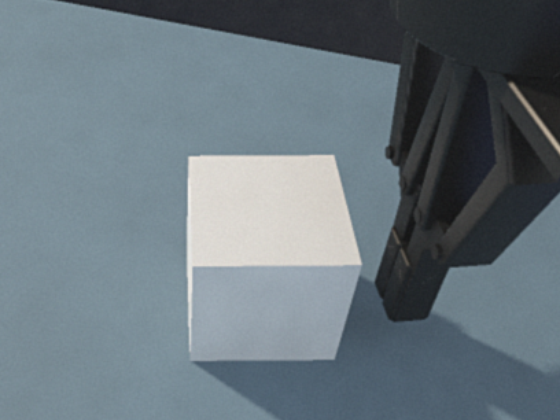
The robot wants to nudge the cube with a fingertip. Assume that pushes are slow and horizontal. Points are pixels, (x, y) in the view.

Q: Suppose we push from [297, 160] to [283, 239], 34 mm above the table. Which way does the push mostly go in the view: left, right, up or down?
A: down

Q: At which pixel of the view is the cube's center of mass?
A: [261, 258]

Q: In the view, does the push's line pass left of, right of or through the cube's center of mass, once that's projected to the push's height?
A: Right of it

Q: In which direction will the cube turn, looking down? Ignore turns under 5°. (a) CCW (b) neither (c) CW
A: c
